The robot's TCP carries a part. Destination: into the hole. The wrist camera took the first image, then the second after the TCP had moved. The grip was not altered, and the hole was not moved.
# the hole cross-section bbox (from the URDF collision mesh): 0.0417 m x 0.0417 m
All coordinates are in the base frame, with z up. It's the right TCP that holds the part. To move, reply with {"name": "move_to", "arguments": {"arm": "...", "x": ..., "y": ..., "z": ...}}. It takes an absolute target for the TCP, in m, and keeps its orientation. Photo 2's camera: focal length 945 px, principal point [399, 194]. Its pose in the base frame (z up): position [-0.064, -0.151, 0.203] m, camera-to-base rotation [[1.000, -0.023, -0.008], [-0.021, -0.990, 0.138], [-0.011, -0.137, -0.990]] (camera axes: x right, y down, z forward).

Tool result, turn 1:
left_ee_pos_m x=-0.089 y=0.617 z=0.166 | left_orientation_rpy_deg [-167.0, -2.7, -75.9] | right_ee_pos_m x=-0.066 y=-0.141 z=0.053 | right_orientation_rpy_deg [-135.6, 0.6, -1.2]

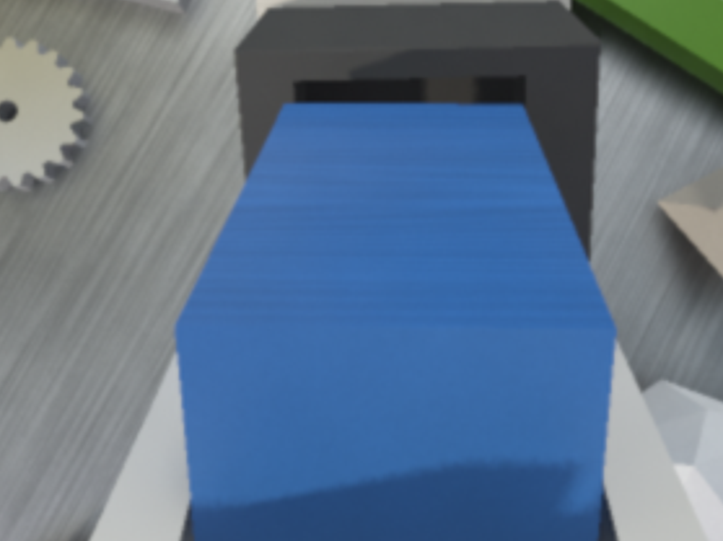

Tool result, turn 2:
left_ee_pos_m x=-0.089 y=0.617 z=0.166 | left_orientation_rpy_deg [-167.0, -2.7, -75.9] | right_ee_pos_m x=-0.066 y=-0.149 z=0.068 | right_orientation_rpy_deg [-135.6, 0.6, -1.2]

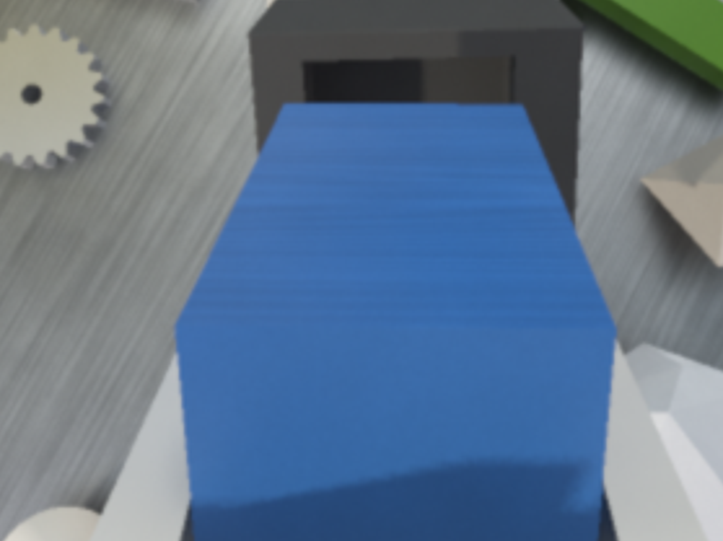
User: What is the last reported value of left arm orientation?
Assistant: [-167.0, -2.7, -75.9]
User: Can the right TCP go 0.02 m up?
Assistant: {"name": "move_to", "arguments": {"arm": "right", "x": -0.066, "y": -0.149, "z": 0.088}}
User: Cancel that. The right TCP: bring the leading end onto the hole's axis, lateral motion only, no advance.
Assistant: {"name": "move_to", "arguments": {"arm": "right", "x": -0.064, "y": -0.147, "z": 0.069}}
